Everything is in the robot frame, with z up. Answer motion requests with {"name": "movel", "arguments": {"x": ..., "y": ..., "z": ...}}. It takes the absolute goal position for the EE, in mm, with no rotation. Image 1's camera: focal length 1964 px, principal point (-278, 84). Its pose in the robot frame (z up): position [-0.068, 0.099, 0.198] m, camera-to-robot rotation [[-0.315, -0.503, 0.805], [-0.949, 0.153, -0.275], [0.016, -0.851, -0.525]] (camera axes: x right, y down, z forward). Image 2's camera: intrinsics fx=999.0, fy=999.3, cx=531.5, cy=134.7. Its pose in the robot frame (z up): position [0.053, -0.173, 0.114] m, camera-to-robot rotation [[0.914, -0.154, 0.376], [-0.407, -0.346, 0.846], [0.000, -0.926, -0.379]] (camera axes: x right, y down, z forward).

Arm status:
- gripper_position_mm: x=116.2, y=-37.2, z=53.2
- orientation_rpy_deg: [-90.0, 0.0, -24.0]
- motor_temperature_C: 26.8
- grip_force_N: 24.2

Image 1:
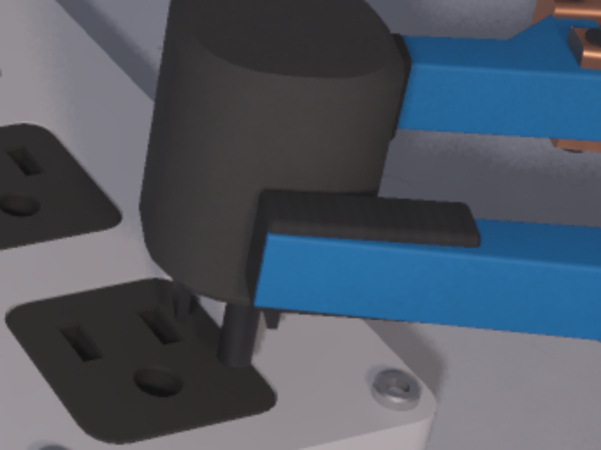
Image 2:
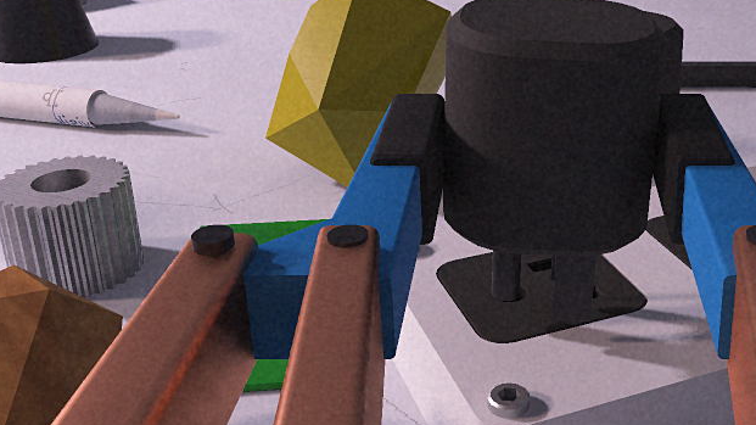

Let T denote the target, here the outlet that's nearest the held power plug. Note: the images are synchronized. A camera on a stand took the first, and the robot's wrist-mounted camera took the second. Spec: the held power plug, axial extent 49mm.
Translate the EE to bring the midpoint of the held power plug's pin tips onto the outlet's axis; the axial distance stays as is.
{"name": "movel", "arguments": {"x": 121.1, "y": -26.3, "z": 53.2}}
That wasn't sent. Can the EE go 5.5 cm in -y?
{"name": "movel", "arguments": {"x": 116.2, "y": -92.2, "z": 53.2}}
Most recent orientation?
[-90.0, 0.0, -24.0]
